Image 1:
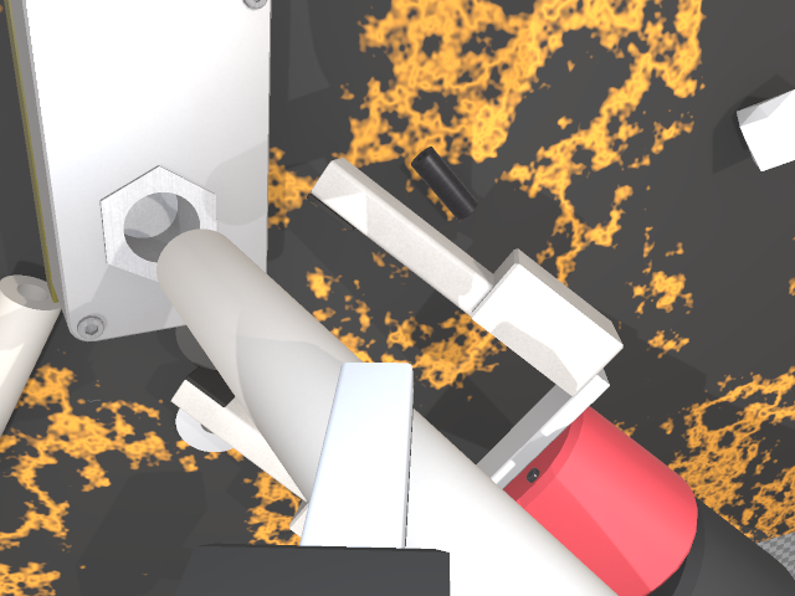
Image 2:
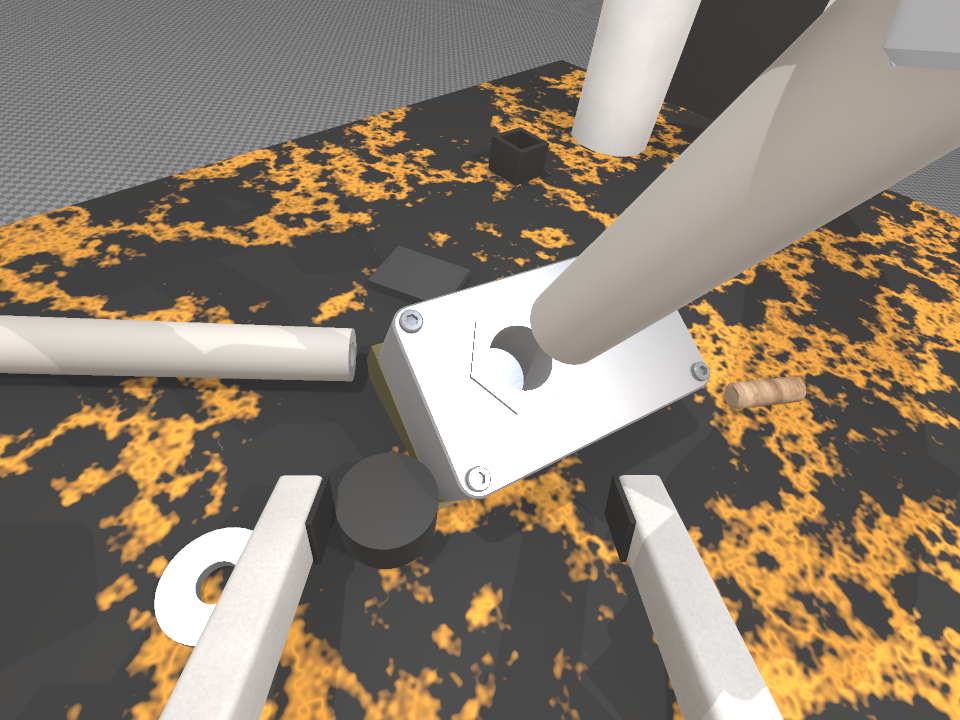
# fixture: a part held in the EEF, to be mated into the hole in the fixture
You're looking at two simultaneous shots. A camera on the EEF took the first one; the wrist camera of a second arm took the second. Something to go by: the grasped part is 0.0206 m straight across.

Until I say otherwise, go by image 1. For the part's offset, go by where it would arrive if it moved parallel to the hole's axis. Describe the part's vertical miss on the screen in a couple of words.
Too far down
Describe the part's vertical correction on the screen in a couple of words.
Move it up
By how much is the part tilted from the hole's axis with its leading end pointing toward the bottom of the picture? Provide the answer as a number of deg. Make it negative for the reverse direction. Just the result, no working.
1
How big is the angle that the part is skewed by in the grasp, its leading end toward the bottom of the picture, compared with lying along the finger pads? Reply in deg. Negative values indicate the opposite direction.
1
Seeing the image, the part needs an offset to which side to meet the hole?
The left
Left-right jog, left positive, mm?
0.7 mm
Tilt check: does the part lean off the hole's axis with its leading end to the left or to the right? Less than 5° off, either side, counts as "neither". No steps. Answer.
neither
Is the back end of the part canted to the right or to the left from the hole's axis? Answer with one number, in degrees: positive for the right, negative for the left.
-1
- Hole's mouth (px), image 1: [163, 228]
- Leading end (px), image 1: [199, 268]
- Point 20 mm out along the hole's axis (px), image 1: [184, 251]
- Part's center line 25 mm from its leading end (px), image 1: [234, 307]
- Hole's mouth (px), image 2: [521, 357]
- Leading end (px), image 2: [567, 325]
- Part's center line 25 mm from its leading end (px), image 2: [628, 279]
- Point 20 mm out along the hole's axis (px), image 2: [551, 335]
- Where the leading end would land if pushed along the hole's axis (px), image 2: [520, 360]
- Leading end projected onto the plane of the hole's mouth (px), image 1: [166, 231]
